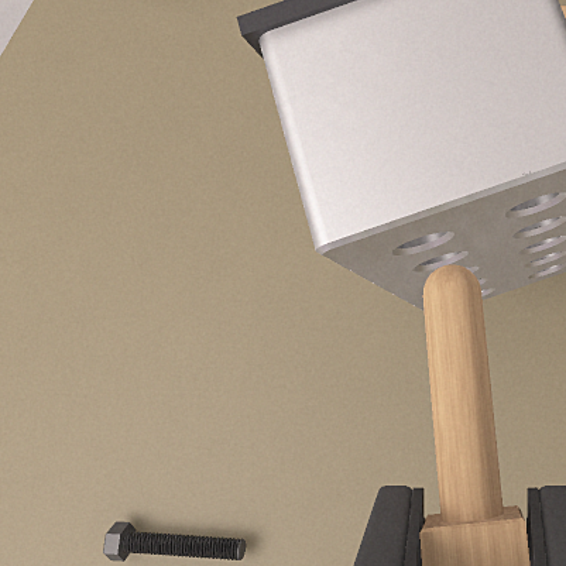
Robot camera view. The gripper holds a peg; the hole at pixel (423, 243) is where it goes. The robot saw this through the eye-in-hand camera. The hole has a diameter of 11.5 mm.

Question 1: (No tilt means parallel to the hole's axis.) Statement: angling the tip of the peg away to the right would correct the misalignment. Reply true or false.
false
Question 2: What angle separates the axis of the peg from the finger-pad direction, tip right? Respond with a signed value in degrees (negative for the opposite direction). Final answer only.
-6
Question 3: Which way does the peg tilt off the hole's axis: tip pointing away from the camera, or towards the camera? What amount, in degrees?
2° towards
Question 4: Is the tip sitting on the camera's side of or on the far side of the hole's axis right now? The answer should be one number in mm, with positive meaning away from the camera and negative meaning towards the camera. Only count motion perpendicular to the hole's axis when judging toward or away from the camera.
-20.9
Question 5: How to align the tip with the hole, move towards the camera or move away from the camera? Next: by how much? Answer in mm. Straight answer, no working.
20.9 mm away
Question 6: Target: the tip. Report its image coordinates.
[449, 265]
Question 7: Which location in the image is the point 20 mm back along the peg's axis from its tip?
[459, 377]
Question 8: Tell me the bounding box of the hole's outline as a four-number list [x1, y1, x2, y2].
[396, 233, 449, 253]
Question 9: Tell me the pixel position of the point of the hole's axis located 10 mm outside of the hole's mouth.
[437, 289]
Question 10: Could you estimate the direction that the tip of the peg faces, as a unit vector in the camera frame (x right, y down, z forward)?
[-0.10, -0.96, 0.26]
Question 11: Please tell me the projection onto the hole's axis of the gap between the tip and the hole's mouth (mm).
9.8
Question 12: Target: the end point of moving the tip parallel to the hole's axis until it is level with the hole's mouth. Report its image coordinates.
[433, 215]
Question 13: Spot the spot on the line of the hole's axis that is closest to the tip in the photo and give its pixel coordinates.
[437, 288]
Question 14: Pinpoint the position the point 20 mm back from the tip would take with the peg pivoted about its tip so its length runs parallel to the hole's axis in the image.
[483, 372]
